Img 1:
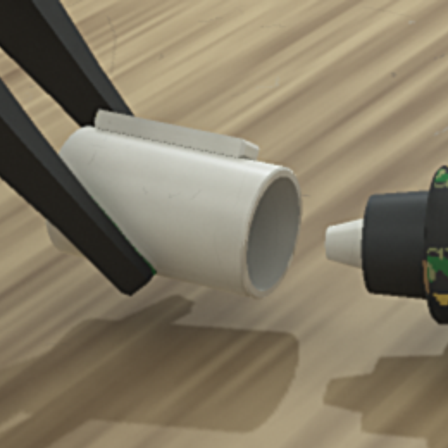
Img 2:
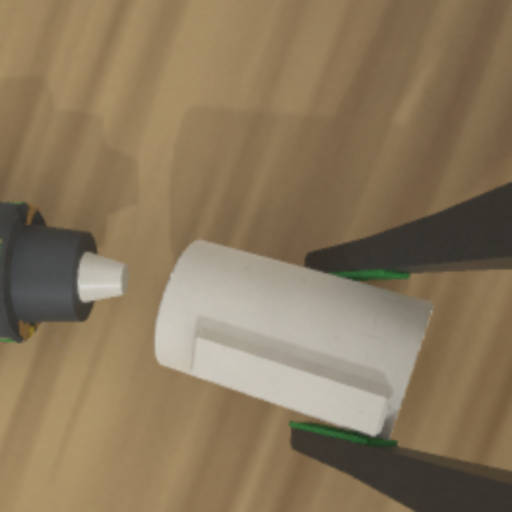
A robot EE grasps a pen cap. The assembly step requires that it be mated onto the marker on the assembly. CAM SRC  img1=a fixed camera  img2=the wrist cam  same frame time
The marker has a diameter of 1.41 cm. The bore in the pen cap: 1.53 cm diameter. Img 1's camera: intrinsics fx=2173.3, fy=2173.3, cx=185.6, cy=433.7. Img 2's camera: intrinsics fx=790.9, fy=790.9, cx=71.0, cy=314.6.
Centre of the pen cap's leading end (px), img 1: [273, 233]
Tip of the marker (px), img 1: [328, 243]
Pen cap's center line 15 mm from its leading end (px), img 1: [173, 211]
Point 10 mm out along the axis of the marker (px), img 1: [253, 242]
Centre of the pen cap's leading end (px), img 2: [181, 302]
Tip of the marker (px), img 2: [124, 279]
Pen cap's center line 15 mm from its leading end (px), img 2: [290, 336]
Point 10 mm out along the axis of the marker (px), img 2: [197, 284]
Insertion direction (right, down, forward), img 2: [-0.95, -0.08, 0.31]
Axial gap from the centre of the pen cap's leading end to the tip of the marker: 8 mm
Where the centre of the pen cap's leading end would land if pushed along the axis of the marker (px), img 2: [123, 298]
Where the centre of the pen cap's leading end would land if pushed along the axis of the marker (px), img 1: [333, 234]
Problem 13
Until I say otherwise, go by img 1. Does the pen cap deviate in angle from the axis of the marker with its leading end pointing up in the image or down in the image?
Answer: Down
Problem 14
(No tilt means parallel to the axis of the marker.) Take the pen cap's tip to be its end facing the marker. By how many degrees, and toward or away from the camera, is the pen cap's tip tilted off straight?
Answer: 10 degrees, toward the camera.
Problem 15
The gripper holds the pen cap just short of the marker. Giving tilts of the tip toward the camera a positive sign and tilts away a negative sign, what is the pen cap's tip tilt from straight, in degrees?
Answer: +10°
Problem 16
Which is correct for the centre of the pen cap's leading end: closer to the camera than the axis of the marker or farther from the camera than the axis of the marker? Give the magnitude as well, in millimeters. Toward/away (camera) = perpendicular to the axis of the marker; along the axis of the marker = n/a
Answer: 2 mm farther
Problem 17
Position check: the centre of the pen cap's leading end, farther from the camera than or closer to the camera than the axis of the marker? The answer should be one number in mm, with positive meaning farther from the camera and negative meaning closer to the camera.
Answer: 2
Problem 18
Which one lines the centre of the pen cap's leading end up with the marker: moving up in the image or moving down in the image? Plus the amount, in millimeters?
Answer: 1 mm down
